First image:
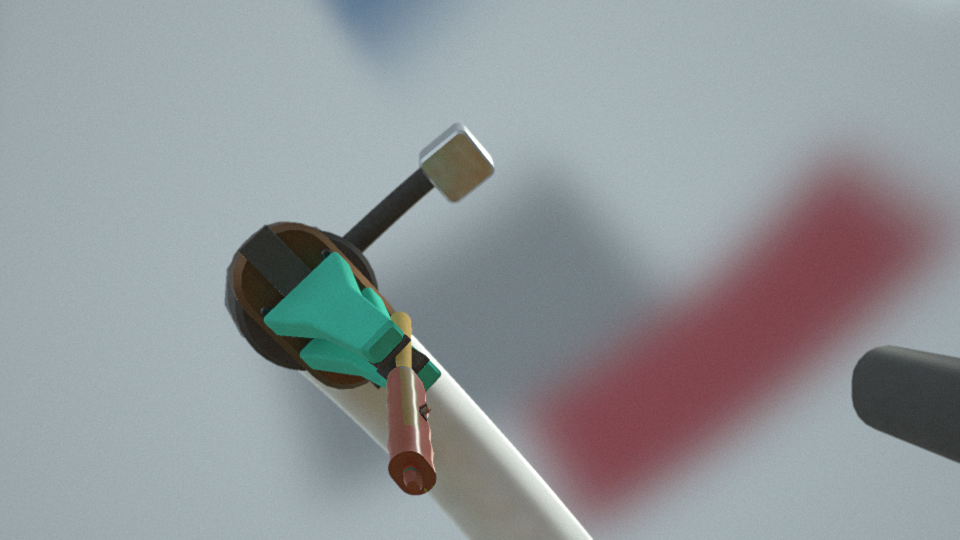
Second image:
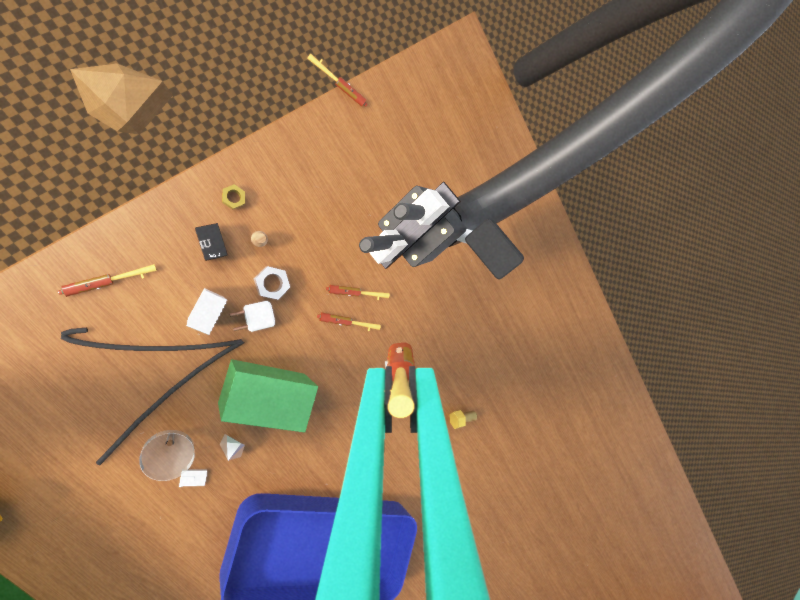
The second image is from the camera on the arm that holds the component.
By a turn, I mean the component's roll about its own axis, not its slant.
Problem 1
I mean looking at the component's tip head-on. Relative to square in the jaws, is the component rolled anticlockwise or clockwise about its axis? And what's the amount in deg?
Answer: 6 deg clockwise
